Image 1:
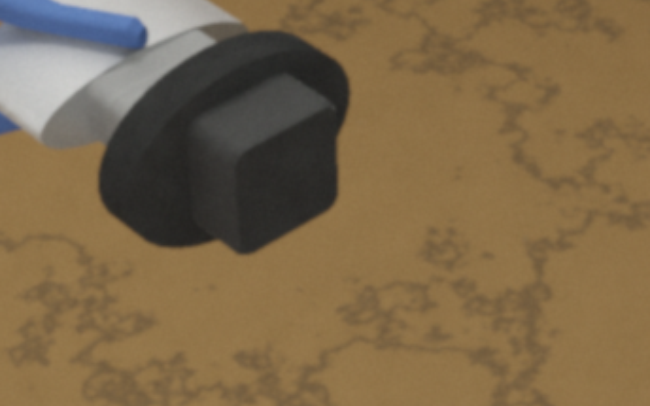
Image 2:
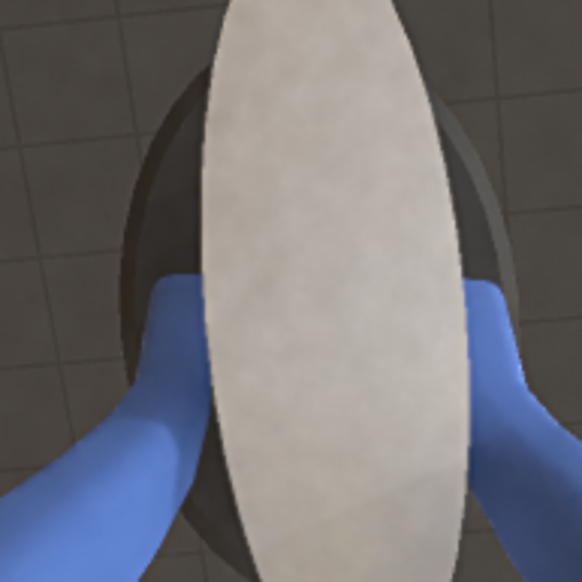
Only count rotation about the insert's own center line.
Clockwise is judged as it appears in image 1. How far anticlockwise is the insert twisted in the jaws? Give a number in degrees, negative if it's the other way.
-6.2
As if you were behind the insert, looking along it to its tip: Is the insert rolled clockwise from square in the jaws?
no
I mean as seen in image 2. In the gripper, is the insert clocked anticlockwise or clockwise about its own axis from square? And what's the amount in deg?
anticlockwise, 6.2 degrees
